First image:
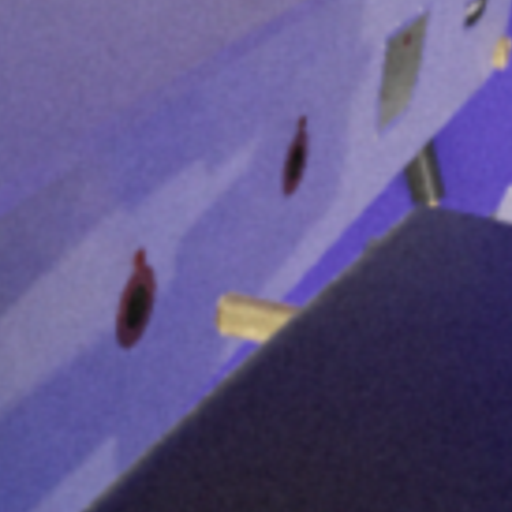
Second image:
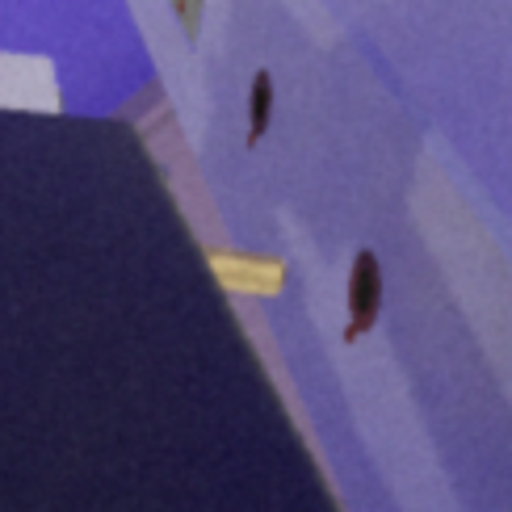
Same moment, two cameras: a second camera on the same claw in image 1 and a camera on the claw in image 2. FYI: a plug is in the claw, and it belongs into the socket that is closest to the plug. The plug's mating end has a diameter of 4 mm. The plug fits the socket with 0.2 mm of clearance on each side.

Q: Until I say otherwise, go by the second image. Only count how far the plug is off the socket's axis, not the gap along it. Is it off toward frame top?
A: Yes

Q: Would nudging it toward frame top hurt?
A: Yes

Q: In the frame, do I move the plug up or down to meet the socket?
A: down

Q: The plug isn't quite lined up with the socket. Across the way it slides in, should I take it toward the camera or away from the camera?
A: toward

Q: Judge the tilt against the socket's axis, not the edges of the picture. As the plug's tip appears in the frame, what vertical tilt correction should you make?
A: Tip tilted up

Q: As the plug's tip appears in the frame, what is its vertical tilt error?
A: Tip tilted down

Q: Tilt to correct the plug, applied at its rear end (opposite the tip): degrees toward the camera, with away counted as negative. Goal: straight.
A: 8°
